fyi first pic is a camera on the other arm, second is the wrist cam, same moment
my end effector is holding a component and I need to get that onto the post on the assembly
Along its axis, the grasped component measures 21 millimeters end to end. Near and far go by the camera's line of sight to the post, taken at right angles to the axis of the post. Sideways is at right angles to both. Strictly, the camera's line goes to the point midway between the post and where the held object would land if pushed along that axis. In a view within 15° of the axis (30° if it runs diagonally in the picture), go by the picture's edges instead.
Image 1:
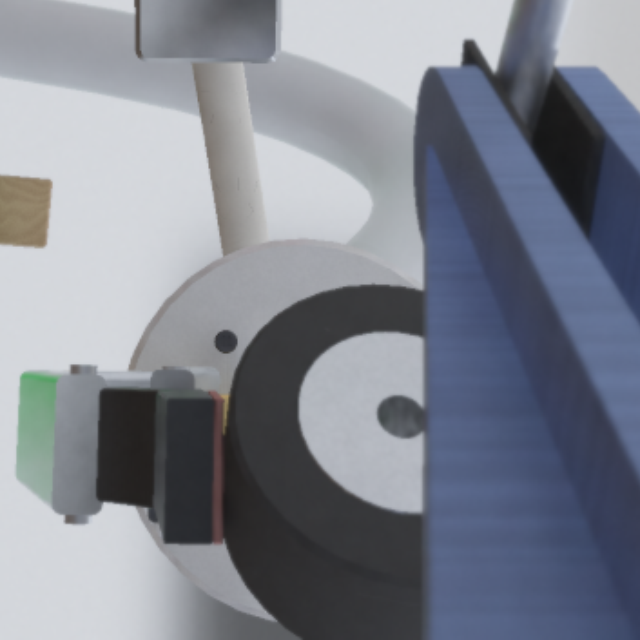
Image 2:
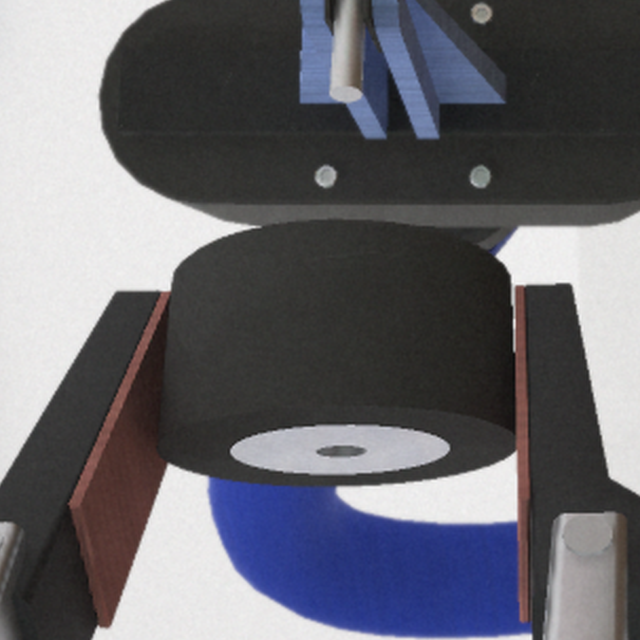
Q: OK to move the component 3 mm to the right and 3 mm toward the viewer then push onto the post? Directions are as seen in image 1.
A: Yes. It's already straight, so go ahead.
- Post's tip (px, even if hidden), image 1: (463, 288)
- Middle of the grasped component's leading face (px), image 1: (401, 416)
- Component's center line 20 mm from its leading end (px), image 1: (376, 501)
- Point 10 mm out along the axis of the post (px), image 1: (447, 345)
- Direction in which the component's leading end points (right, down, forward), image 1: [0.04, -0.74, -0.67]
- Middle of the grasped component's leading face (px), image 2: (344, 282)
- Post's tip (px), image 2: (345, 94)
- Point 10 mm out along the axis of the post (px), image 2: (342, 157)
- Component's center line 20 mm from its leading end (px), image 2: (341, 440)
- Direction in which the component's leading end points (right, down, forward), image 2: [-0.04, -0.89, 0.45]
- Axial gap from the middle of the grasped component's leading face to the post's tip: 30 mm
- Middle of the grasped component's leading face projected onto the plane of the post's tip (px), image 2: (355, 81)
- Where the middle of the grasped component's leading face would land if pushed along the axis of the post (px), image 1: (440, 262)
